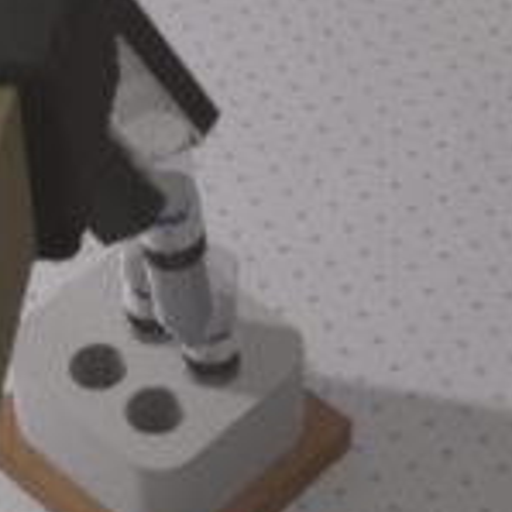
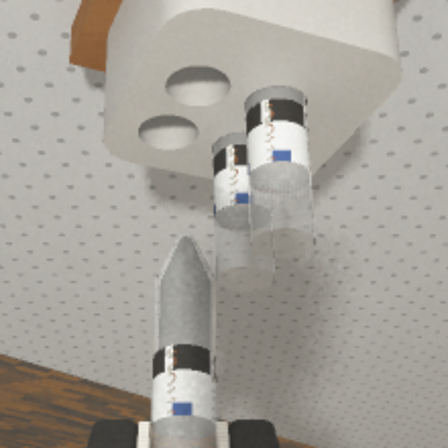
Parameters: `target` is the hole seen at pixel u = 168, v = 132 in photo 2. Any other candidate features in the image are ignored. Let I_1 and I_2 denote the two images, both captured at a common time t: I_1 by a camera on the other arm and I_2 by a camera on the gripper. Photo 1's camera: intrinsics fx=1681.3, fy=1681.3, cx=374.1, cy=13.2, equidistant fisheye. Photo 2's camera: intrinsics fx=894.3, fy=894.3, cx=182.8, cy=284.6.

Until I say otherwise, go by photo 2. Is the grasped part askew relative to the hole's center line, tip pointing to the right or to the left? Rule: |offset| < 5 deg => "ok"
ok
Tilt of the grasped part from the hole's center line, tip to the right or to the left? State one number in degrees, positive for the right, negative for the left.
1
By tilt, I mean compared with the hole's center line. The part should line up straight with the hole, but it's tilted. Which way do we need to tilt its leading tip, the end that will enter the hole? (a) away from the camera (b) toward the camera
b
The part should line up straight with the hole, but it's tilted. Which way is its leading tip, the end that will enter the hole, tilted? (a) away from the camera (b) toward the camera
a
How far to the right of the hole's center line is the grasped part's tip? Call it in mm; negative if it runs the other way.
4
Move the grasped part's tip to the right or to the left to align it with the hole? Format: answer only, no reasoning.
Left
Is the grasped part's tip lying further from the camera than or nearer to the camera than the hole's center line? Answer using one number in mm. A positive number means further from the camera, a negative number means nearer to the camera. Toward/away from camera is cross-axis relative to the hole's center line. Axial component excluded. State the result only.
8
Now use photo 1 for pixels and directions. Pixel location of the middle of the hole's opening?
(155, 410)
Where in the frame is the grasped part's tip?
(195, 346)
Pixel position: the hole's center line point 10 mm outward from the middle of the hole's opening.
(152, 379)
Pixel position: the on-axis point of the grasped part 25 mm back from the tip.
(176, 255)
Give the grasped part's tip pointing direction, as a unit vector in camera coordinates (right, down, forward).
[0.06, 0.78, 0.62]
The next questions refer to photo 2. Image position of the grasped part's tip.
(186, 236)
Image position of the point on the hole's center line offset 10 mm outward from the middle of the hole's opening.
(167, 175)
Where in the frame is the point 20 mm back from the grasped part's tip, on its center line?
(185, 325)
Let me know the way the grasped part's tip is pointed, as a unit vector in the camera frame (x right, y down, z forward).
[0.01, -0.86, 0.51]
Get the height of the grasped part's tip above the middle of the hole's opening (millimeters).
19
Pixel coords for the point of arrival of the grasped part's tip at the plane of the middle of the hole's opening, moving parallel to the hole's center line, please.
(185, 153)
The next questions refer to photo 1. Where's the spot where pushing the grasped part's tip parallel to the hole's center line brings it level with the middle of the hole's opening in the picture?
(198, 408)
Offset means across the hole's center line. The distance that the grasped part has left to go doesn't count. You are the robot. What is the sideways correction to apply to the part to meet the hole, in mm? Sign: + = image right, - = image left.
-8 mm
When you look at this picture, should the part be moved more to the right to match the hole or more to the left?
left
